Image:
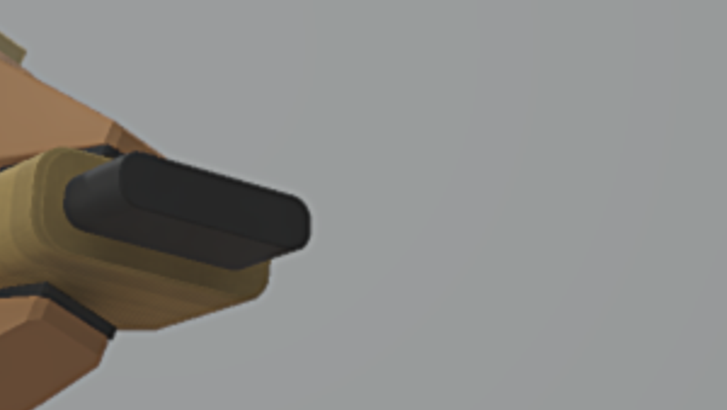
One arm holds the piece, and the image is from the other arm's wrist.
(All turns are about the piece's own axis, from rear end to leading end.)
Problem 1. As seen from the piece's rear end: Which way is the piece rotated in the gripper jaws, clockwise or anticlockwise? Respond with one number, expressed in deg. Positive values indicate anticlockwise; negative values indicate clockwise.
-17

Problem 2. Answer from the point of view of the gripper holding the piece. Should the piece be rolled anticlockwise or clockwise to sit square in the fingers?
anticlockwise

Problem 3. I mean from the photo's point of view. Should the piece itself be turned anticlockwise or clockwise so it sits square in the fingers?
clockwise

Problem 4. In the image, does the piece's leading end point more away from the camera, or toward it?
toward

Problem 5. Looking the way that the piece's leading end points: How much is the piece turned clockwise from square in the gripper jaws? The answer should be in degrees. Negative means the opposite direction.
17
